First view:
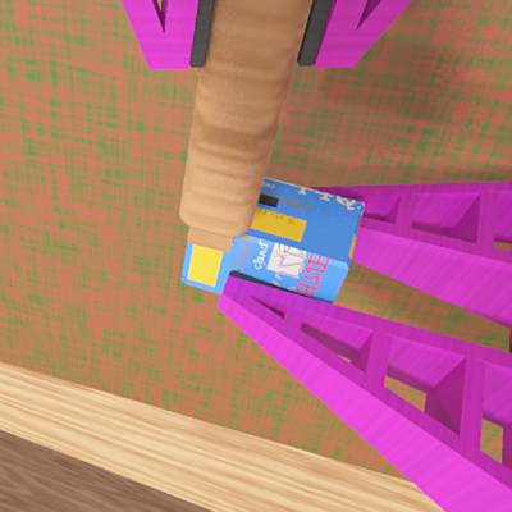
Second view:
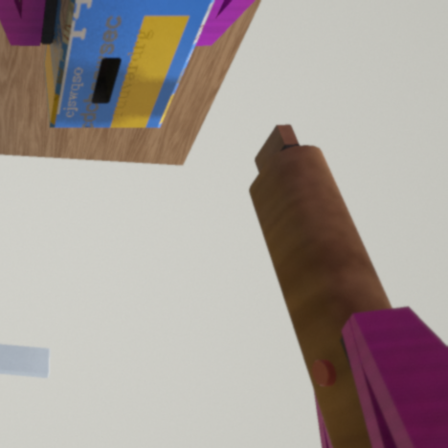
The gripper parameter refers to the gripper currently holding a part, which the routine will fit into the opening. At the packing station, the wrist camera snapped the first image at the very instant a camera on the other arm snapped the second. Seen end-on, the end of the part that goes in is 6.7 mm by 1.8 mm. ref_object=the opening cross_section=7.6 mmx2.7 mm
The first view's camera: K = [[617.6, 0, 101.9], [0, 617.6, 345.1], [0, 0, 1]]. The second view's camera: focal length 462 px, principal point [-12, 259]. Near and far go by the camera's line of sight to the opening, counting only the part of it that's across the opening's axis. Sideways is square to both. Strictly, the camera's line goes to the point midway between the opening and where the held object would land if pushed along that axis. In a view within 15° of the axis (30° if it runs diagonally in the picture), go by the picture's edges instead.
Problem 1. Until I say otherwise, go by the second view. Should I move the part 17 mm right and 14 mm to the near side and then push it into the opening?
No. That move goes the wrong way. Twist the part 3 degrees clockwise, as seen from its back end. Move the part 17 mm left and 14 mm to the near side. Then guide it straight in.

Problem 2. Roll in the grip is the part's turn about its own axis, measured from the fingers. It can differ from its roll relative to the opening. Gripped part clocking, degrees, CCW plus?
-21°

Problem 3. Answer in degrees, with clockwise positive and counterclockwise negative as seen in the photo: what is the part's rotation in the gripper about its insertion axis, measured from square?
+21°

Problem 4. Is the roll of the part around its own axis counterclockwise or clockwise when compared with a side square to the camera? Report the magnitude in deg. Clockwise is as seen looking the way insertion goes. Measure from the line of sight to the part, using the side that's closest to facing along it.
36 degrees clockwise
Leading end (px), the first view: [209, 244]
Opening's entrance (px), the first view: [257, 197]
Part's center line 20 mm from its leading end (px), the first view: [233, 129]
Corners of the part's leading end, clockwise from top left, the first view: [189, 235], [232, 245], [229, 253], [186, 242]
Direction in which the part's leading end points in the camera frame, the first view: [-0.01, 0.59, 0.81]
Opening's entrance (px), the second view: [105, 81]
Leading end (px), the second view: [271, 141]
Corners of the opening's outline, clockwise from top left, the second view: [101, 57], [122, 57], [109, 103], [90, 103]
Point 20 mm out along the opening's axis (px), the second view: [127, 198]
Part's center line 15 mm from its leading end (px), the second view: [307, 235]
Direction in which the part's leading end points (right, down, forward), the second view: [0.02, -0.87, 0.50]
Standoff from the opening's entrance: 8 mm
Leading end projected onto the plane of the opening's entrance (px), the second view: [254, 101]
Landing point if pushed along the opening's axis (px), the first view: [202, 278]
